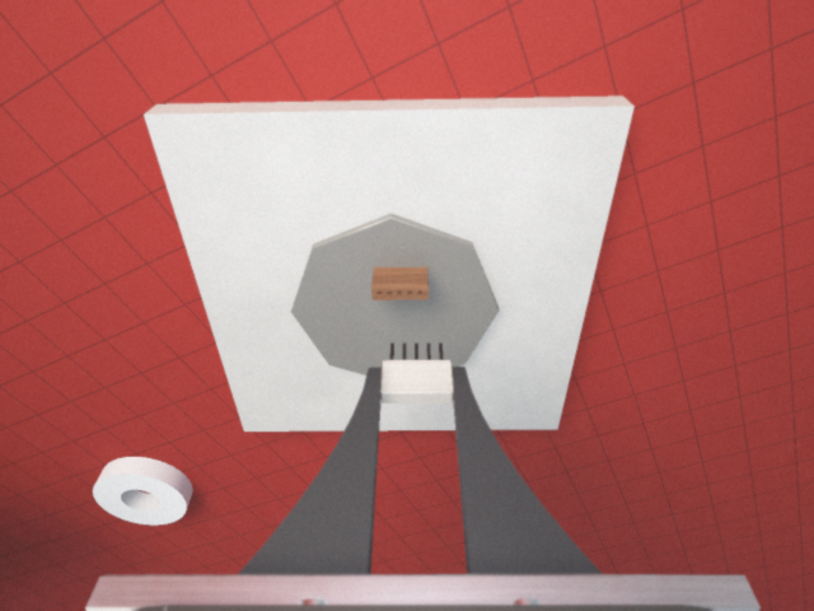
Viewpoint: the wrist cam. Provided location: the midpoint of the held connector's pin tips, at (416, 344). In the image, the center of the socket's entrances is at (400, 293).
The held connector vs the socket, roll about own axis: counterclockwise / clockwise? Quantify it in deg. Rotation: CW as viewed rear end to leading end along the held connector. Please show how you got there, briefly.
Across its leading end, its midline runs from (390, 344) to (442, 344)
Matched to the socket, that would run from (390, 344) to (442, 344)
So it's rolled about 0°
=> 0 degrees
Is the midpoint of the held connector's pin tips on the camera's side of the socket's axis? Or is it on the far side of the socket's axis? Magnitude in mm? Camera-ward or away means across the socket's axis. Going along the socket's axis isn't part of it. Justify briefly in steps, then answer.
Leading end at (416, 344), socket at (400, 293)
Gap along the axis ≈ 33.2 mm
Pushed straight in, it lands at (415, 279)
Its miss has a component of 13.7 px towards the camera
Scale that way ≈ 2.37 px/mm
Offset = 13.7 / 2.37 = 5.8 mm
=> camera's side, 5.8 mm
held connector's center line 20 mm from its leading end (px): (417, 395)
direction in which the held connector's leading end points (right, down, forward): [0.01, -0.61, 0.80]
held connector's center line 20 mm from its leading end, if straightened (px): (417, 395)
